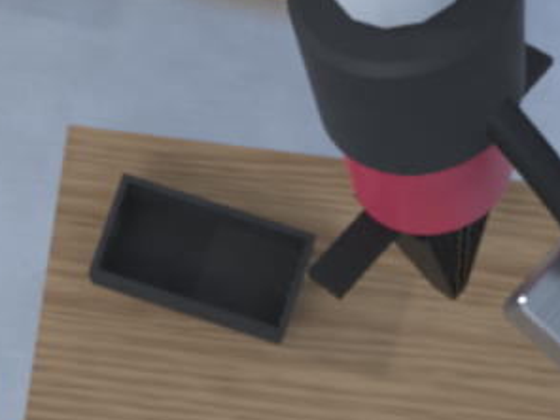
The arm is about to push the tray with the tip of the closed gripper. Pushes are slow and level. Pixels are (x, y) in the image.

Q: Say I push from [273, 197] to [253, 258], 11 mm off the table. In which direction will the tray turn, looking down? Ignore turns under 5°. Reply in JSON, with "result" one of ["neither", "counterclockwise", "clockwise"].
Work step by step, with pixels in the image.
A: In the image, it goes mostly down.
The center of mass is at [202, 261].
The push's line passes right of the center of mass.
Pushing down, right of the center of mass, turns it clockwise.
Answer: {"result": "clockwise"}
